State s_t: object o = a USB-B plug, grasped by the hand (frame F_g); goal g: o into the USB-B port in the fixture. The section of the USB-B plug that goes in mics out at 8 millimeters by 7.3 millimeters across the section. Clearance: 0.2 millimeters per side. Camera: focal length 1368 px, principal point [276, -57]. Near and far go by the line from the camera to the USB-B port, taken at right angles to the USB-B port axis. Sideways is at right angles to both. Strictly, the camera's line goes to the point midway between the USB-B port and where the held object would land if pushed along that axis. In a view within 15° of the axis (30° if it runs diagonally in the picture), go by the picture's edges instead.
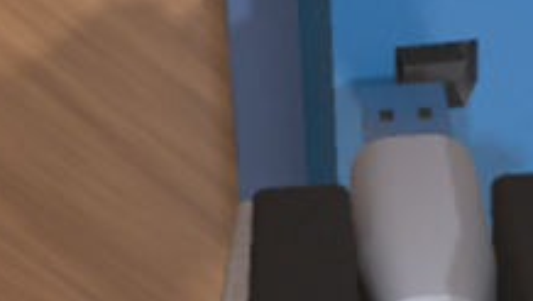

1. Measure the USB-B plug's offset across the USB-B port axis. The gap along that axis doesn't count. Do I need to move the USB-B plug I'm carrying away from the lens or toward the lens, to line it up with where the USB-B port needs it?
I need to move it toward the lens.

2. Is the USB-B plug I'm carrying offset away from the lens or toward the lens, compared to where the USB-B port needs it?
It's offset away from the lens.

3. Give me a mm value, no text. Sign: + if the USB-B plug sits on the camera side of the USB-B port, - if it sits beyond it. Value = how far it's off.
-0.7

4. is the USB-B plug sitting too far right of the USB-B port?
no

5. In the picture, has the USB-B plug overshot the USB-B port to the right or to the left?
It has overshot to the left.

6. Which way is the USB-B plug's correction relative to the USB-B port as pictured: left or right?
Right

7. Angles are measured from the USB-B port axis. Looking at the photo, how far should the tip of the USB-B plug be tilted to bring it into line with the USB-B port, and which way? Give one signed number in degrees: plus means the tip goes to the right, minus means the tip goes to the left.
-7°
